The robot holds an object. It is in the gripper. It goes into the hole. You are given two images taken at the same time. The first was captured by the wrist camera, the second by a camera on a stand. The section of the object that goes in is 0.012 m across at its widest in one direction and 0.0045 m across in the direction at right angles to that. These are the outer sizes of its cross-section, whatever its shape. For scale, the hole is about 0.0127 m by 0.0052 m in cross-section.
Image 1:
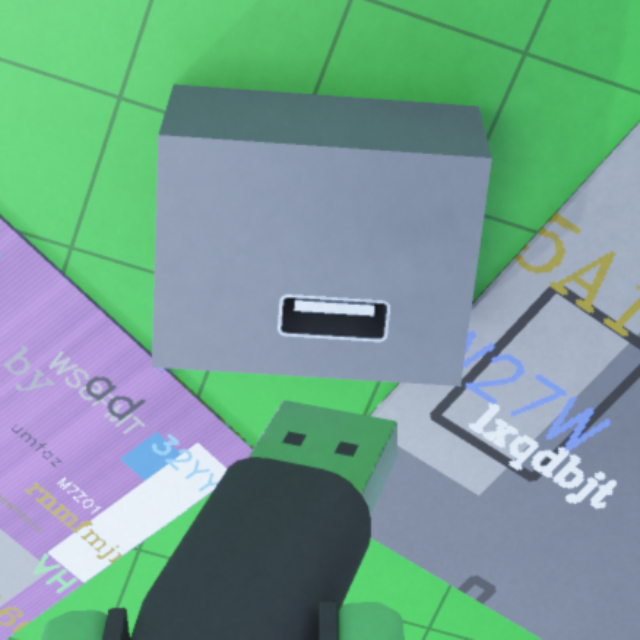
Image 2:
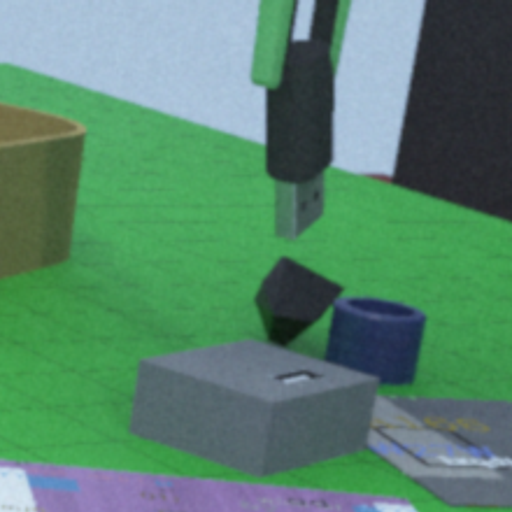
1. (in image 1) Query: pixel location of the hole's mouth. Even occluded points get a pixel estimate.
[333, 318]

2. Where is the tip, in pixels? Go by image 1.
[340, 427]

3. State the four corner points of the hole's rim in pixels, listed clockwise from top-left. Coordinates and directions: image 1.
[283, 296], [387, 303], [384, 339], [280, 332]

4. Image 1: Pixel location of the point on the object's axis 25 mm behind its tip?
[241, 608]

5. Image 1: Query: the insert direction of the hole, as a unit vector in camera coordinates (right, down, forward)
[-0.02, -0.38, 0.92]

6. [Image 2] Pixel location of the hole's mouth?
[298, 376]

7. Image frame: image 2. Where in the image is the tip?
[299, 225]

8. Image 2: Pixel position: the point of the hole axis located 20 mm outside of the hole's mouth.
[315, 275]

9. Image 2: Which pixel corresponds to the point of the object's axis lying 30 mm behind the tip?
[300, 76]

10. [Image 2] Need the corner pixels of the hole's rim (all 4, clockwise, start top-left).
[269, 377], [304, 369], [326, 376], [291, 384]

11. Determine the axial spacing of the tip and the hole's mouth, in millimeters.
28.4 mm

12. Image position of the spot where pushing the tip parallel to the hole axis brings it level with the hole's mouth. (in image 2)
[274, 369]

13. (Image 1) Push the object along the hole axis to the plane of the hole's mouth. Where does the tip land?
[340, 277]

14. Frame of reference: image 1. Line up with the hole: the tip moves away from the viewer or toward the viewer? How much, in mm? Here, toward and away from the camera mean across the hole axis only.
Away, 5.7 mm

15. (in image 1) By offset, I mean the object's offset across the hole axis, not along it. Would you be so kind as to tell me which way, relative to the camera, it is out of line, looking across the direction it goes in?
Toward the camera

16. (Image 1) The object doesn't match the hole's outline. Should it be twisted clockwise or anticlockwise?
clockwise

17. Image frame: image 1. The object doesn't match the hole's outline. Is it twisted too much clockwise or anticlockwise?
anticlockwise

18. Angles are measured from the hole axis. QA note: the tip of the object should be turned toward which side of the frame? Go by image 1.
Left

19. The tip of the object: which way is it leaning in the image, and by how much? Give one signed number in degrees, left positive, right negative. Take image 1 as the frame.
-19°

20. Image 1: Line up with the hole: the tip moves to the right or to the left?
Left

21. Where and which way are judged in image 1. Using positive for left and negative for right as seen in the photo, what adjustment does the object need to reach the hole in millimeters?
+0.7 mm
